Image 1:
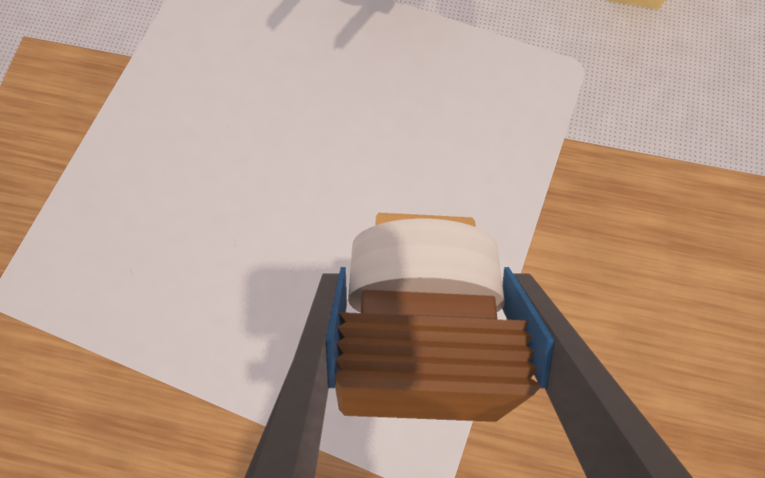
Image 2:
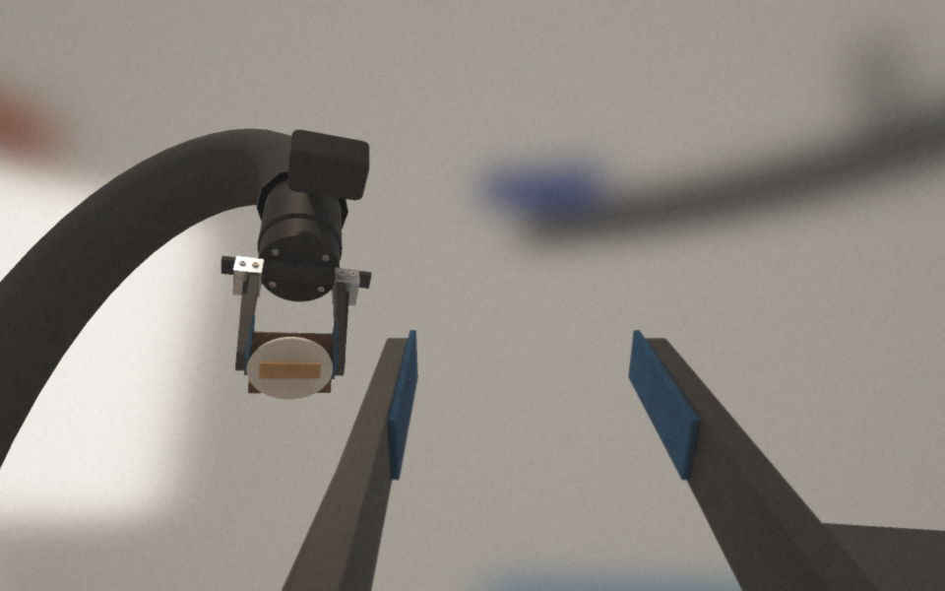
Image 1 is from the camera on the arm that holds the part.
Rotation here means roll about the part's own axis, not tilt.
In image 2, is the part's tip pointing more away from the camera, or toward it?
Toward
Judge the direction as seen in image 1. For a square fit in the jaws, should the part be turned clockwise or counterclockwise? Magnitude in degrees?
Counterclockwise, 2.8 degrees
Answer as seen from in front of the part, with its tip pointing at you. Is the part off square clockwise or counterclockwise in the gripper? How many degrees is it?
Counterclockwise, 2.8 degrees
